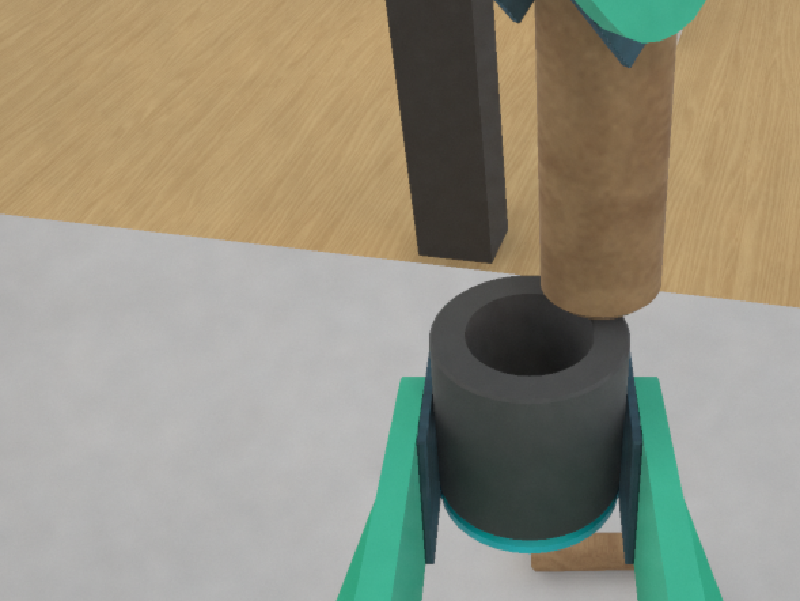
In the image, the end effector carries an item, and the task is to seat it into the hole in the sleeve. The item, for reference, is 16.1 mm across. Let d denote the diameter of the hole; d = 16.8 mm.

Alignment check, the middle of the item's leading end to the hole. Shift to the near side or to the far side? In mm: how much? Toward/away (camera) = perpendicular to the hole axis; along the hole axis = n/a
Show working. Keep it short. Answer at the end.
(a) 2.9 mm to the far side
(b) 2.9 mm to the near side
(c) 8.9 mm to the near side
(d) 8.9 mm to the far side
Tip at (600, 290), hole at (529, 333)
Gap along the axis ≈ 0.4 mm
Pushed straight in, it lands at (600, 293)
Its miss has a component of 41.7 px to the far side
Scale that way ≈ 4.71 px/mm
Offset = 41.7 / 4.71 = 8.9 mm
Final answer: c
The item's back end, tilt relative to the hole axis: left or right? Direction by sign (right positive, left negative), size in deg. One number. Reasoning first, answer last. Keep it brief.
Tip at (600, 290)
30 mm back along its center line: (604, 80)
If it were straight, that would be at (611, 84)
The difference has a component of 6.3 px left
At about 8.59 px/mm, that's 6.3 / 8.59 = 0.7 mm
Its back end leans asin(0.7 / 30) = 1° that way, so its tip points right
Final answer: -1
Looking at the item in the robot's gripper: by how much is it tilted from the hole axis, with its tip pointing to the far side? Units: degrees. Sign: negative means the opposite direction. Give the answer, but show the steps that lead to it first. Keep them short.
If it were straight, the item would be seen about 53° from end-on
It's seen about 55° from end-on
Its back end leans 55 - 53 = 2° to the far side, so its tip points to the near side
Final answer: -2
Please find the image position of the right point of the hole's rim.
(594, 334)
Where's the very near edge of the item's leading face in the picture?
(600, 319)
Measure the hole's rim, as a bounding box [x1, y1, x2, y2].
[464, 294, 594, 375]
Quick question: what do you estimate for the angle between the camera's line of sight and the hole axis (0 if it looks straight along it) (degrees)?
51 degrees
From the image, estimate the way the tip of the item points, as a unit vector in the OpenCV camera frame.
[0.02, 0.77, 0.63]
